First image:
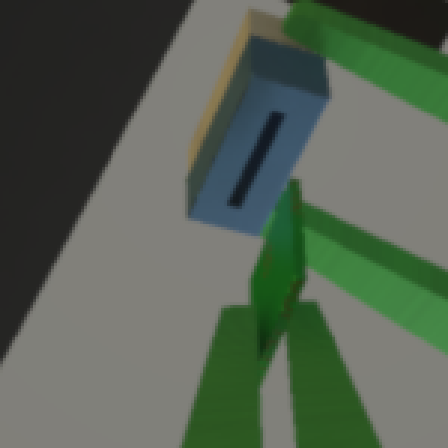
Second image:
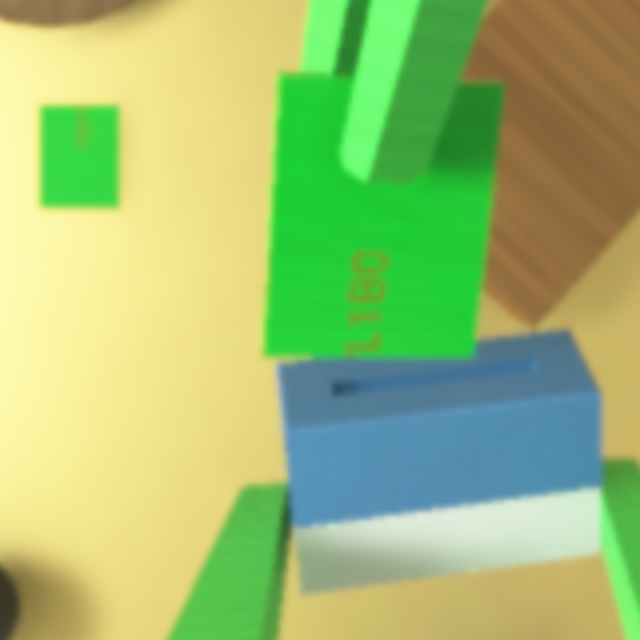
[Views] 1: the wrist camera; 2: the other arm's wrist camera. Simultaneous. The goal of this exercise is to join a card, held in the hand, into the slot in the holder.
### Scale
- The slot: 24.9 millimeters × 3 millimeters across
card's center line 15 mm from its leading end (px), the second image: (379, 230)
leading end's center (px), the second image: (368, 354)

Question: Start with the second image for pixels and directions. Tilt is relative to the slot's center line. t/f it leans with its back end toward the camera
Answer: false

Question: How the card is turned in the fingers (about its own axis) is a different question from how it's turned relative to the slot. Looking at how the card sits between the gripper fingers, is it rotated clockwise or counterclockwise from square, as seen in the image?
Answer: Clockwise

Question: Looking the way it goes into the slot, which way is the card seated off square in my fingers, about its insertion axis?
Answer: Clockwise
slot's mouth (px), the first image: (255, 161)
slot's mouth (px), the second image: (434, 376)
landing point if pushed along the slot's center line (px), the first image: (272, 201)

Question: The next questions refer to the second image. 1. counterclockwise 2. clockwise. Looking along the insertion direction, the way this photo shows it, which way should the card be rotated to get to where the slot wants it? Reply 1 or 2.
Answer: 2

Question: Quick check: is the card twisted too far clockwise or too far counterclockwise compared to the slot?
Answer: counterclockwise
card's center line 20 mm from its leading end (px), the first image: (275, 291)

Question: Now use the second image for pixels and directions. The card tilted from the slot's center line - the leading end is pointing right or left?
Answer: left

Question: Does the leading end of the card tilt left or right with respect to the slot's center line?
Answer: left
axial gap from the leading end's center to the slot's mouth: 8 mm
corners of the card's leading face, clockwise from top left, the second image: (260, 350), (469, 350), (473, 358), (262, 358)
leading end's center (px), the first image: (274, 229)

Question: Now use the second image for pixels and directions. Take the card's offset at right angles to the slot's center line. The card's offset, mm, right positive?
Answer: -8 mm

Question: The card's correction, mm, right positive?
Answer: 8 mm
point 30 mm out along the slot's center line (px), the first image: (260, 272)

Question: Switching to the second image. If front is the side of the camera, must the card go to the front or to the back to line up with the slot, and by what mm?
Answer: To the back, 8 mm.
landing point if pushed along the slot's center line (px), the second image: (372, 416)

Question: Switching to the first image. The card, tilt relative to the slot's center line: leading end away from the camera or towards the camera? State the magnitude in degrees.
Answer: 10° away
